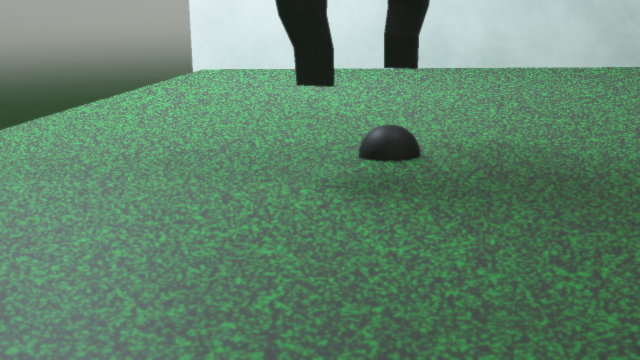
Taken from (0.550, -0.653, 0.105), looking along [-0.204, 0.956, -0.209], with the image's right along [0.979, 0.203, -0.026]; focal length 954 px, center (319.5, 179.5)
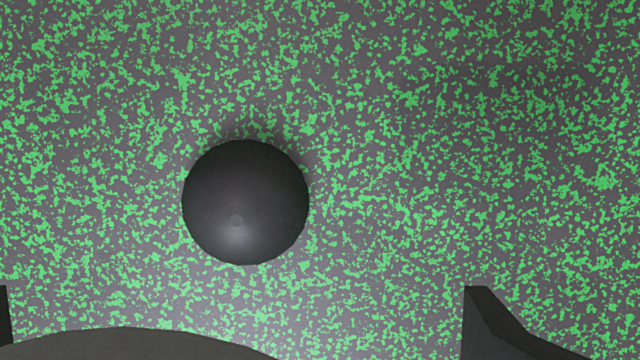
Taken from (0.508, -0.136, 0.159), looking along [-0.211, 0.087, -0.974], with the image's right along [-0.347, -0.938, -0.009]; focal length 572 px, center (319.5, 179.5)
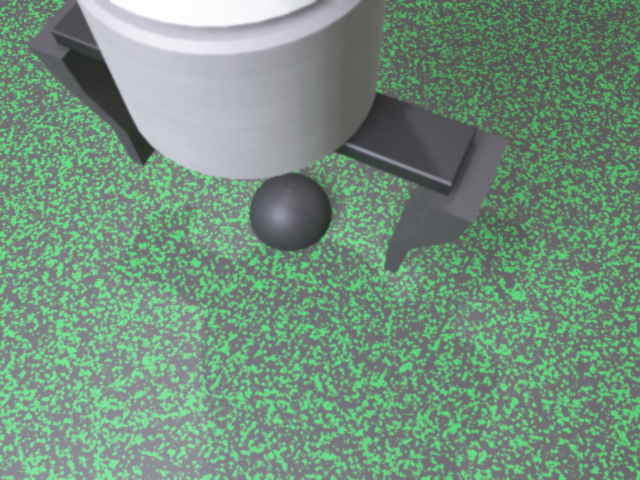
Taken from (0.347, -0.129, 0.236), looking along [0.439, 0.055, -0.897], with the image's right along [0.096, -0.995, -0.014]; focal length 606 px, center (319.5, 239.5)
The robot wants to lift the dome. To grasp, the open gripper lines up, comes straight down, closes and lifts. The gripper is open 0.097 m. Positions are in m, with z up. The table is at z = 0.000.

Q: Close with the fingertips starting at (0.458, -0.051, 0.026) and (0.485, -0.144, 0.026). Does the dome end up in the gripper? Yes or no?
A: No
